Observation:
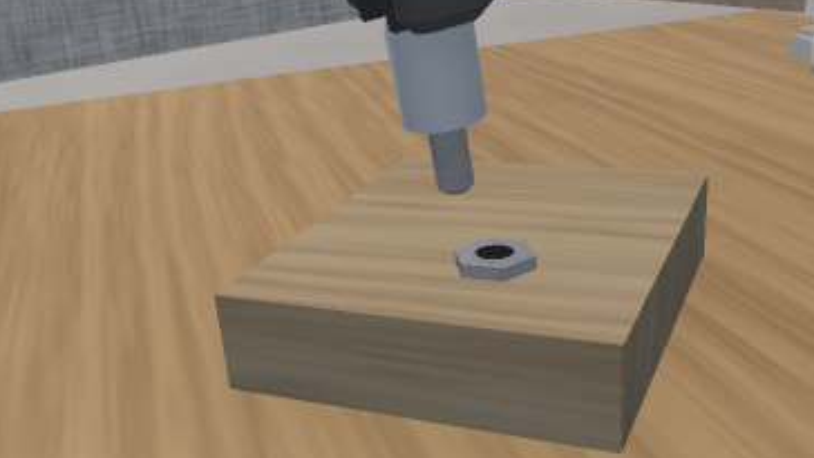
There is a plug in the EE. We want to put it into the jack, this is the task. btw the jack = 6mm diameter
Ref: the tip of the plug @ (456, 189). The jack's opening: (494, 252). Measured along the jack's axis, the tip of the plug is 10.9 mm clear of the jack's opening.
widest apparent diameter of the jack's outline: 40 px
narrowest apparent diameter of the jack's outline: 15 px
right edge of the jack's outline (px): (514, 251)
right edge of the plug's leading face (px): (469, 187)
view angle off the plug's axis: 67°
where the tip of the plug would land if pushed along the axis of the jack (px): (460, 258)

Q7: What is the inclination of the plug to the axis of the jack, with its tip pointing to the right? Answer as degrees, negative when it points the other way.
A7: 6

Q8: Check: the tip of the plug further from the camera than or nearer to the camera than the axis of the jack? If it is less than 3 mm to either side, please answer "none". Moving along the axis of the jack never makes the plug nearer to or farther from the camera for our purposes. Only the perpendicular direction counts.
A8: none

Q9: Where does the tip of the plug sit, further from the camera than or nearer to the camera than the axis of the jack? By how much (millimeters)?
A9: nearer, 1.7 mm

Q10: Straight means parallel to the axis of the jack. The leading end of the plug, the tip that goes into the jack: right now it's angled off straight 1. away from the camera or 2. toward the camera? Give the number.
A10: 1

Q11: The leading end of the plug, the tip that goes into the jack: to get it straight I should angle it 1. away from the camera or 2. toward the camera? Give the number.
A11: 2

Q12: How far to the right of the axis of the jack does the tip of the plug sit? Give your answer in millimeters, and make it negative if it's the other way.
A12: -5.1

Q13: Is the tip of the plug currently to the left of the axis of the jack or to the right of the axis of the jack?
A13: left
